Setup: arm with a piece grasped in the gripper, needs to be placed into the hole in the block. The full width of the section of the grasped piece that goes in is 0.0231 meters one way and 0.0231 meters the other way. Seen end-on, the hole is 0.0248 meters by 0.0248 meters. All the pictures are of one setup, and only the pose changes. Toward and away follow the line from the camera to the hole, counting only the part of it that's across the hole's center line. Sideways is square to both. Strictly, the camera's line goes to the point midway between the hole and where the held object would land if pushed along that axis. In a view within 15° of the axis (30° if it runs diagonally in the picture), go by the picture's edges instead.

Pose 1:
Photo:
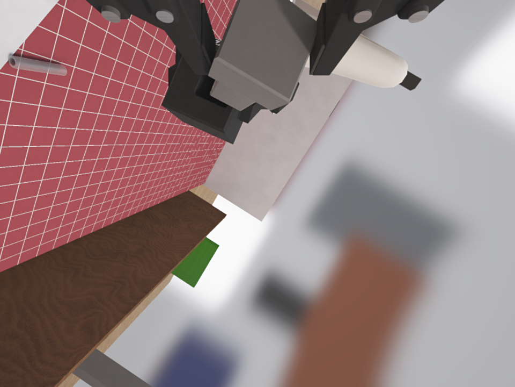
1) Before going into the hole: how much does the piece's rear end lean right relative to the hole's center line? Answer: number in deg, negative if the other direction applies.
14
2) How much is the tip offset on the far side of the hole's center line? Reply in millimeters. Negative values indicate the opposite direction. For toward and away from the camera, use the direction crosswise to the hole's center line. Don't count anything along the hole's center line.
-8.4
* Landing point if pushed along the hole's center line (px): [233, 91]
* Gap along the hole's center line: 6.2 mm

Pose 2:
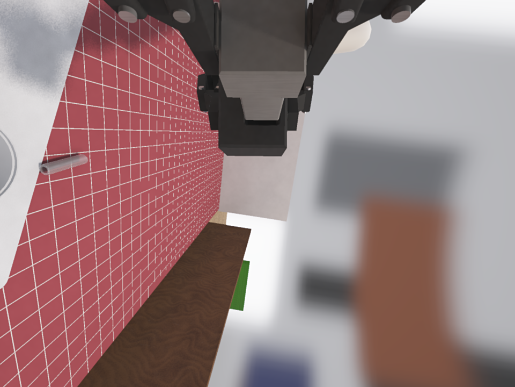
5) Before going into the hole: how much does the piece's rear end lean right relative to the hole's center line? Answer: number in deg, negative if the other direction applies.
0
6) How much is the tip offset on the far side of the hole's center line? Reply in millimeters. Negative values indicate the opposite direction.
0.0
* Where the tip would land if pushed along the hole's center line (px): [262, 107]
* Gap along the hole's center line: 6.9 mm

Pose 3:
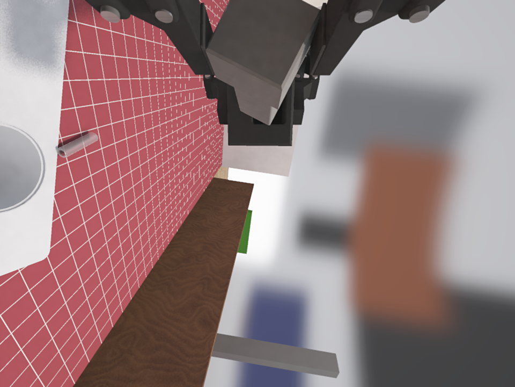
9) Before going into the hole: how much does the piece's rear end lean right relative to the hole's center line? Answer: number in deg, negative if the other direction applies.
0
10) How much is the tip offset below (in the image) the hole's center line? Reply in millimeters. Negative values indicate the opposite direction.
-0.4
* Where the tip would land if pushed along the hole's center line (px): [262, 106]
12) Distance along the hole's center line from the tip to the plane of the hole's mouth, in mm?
Hard to tell when looking along the axis: roughly 11 to 30 mm. A side view would help.

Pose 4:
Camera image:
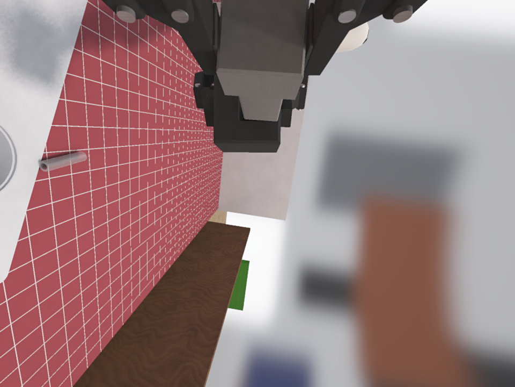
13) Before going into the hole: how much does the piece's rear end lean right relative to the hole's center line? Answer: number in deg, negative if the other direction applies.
0
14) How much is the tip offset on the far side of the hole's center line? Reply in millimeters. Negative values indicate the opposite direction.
-4.3
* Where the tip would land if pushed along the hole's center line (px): [261, 109]
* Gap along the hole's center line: 11.1 mm

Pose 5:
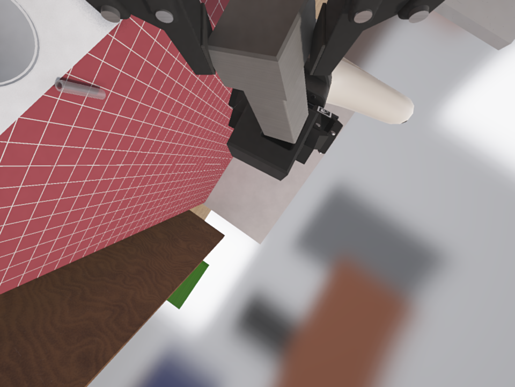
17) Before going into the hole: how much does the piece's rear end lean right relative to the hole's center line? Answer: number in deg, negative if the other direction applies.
-20
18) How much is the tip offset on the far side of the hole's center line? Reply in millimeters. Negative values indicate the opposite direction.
-1.7
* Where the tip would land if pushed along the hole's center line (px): [283, 130]
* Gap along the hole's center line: 12.2 mm

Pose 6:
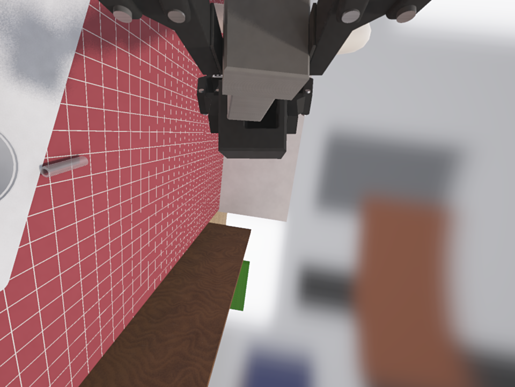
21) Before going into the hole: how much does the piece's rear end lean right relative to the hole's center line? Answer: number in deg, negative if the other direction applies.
11
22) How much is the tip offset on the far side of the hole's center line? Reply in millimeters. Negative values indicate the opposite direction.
2.8
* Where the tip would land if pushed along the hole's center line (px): [245, 108]
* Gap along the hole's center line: 8.9 mm

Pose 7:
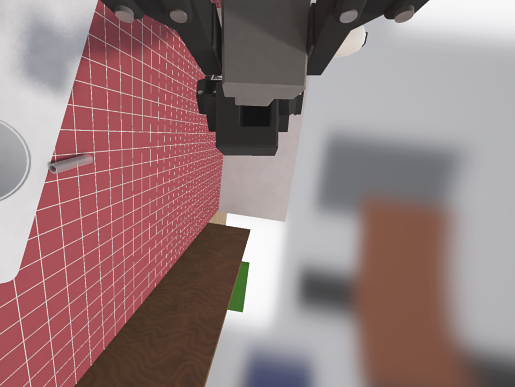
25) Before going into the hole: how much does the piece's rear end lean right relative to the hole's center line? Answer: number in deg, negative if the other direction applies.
5
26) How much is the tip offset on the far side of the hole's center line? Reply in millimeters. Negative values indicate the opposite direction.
7.0
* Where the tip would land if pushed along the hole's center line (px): [253, 101]
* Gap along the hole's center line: 24.3 mm
